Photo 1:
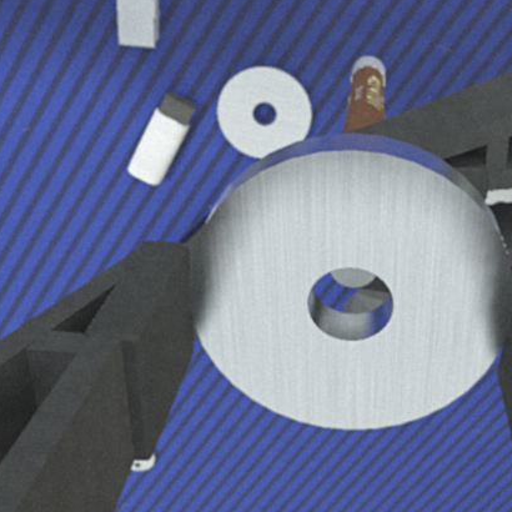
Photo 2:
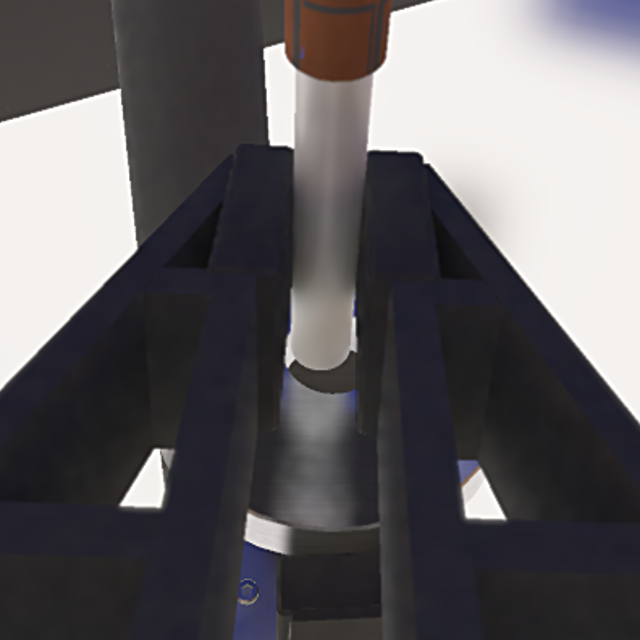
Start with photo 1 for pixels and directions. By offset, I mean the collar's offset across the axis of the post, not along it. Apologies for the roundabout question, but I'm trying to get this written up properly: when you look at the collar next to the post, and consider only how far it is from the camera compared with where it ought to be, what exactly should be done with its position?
Move it closer to the camera
